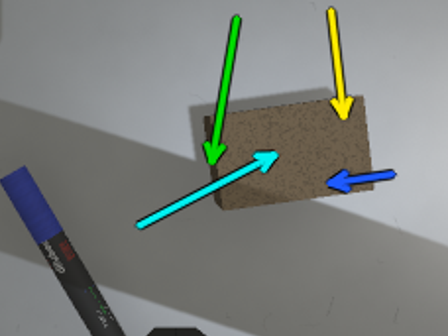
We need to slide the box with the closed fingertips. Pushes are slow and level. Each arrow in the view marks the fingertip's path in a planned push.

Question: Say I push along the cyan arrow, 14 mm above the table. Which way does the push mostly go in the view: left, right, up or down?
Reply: right

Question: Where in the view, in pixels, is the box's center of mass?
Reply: [284, 151]

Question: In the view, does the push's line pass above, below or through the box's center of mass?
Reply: Through it

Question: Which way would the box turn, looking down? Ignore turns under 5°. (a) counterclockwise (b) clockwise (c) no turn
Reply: c
